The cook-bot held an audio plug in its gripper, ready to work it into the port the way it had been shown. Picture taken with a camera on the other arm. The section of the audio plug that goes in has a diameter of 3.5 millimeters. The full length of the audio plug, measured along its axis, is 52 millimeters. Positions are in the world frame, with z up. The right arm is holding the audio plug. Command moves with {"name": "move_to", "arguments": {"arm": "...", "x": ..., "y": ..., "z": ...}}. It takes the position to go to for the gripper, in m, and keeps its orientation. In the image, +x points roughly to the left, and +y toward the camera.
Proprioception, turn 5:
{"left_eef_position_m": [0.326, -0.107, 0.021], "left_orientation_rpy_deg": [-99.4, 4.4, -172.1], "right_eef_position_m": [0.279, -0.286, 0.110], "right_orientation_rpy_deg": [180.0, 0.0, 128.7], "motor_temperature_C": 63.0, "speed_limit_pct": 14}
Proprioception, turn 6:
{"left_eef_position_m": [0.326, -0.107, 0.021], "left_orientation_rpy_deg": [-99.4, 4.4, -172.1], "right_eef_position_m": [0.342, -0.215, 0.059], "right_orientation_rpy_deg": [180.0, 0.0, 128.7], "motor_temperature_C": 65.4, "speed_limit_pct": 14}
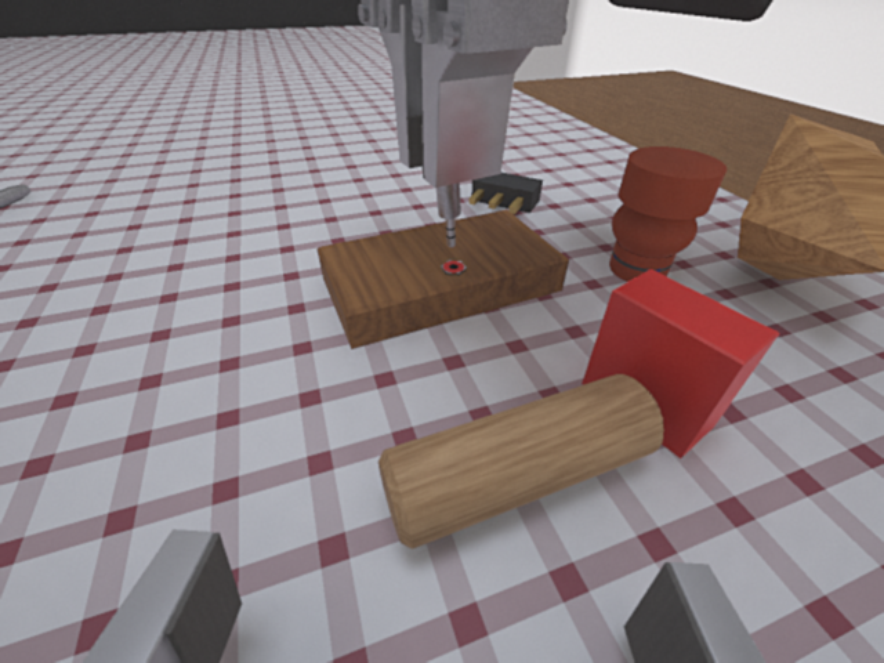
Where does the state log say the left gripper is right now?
[0.326, -0.107, 0.021]
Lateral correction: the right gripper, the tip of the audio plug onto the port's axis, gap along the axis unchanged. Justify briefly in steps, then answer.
Now at [0.342, -0.215, 0.059]
Move by [-0.001, -0.001, 0.000]
x: 0.342 - 0.001 = 0.341
y: -0.215 - 0.001 = -0.216
z: 0.059 + 0.000 = 0.059
Answer: {"name": "move_to", "arguments": {"arm": "right", "x": 0.341, "y": -0.216, "z": 0.059}}
